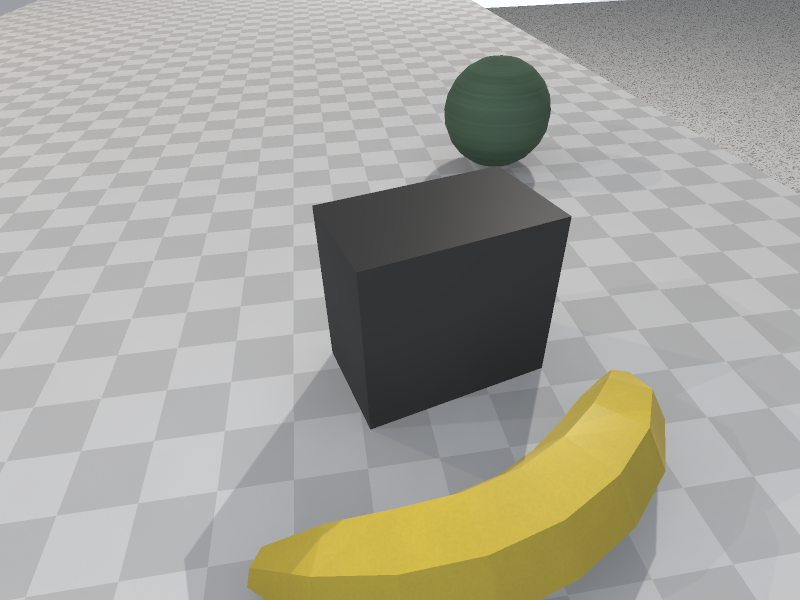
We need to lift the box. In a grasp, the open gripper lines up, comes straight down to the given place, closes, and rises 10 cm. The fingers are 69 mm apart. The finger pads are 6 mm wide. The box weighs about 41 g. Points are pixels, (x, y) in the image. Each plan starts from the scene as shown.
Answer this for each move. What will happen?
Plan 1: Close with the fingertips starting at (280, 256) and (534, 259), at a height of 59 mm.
It slips out as the fingers close.
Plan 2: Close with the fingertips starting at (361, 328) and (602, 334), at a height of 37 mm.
A finger hits the box on the way in.
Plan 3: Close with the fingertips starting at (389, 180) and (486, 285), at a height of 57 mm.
It's held firmly, and lifts cleanly.
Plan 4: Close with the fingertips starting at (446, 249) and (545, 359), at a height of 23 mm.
It's held firmly, and lifts cleanly.
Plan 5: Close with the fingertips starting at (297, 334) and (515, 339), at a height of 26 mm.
It slips out as the fingers close.
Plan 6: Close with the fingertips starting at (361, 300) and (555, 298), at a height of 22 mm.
A finger hits the box on the way in.
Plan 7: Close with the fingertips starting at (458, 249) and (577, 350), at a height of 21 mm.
It's held firmly, and lifts cleanly.
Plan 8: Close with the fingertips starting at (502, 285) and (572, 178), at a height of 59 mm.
It slips out as the fingers close.
